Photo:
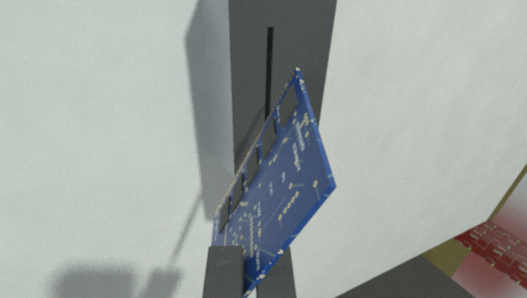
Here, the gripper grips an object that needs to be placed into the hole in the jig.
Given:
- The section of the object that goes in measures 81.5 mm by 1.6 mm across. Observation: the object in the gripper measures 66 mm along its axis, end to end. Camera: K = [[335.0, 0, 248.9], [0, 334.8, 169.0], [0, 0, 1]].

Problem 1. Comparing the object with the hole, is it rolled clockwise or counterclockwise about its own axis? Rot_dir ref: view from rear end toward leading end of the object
Clockwise
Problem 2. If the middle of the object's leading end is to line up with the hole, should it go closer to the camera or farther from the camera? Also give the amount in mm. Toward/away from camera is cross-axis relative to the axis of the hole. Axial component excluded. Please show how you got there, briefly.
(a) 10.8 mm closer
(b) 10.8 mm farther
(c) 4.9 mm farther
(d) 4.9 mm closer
Leading end at (250, 151), hole at (267, 121)
Gap along the axis ≈ 17.0 mm
Pushed straight in, it lands at (250, 131)
Its miss has a component of 9.2 px farther from the camera
Scale that way ≈ 1.87 px/mm
Offset = 9.2 / 1.87 = 4.9 mm
Final answer: d
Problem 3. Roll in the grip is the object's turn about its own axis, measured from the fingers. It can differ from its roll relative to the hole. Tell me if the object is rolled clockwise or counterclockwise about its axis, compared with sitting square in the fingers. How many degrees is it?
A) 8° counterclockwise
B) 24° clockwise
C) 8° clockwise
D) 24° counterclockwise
B
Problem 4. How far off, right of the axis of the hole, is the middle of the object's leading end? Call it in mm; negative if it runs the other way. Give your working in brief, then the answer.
Leading end at (250, 151), hole at (267, 121)
Gap along the axis ≈ 17.0 mm
Pushed straight in, it lands at (250, 131)
Its miss has a component of 17.2 px left
Scale that way ≈ 2.15 px/mm
Offset = 17.2 / 2.15 = 8.0 mm
Final answer: -8.0
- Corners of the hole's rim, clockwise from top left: (267, 30), (273, 30), (266, 187), (262, 187)
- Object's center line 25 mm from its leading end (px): (250, 190)
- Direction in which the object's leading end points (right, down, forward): [0.00, -0.61, 0.79]
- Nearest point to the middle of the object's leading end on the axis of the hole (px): (268, 141)
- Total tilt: 0°
